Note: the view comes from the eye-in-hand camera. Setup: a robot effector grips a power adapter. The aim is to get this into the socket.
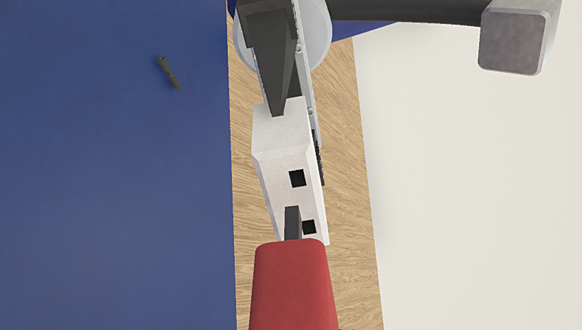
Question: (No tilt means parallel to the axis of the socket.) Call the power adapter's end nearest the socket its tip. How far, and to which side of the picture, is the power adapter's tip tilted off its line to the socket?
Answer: 2° to the right
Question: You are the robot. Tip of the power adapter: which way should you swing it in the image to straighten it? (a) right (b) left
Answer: b
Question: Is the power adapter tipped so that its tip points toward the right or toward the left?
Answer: Its tip points toward the right.
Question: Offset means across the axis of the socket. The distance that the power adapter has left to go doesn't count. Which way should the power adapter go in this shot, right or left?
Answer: It should go right.
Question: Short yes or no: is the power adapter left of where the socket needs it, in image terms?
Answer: Yes
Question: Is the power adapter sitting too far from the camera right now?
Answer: Yes
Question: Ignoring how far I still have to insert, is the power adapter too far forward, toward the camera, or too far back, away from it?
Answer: It's too far back.
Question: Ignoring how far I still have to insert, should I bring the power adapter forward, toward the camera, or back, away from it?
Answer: I should bring it forward.
